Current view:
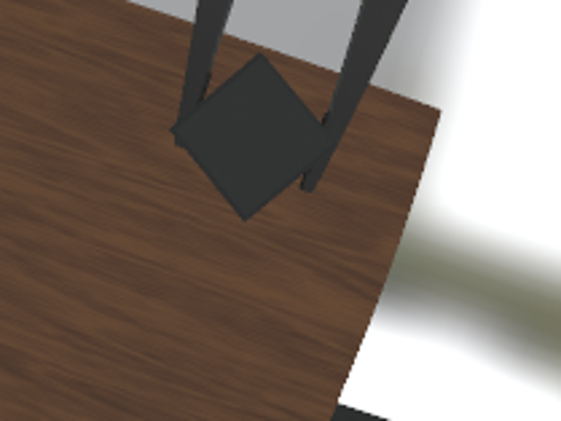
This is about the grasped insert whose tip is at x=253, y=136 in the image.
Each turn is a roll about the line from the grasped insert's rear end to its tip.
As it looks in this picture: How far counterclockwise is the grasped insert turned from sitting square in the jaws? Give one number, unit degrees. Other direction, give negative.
-31.2

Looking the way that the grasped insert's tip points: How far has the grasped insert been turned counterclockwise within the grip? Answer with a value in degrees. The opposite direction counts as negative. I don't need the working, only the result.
31.2

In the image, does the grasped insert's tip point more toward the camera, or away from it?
toward
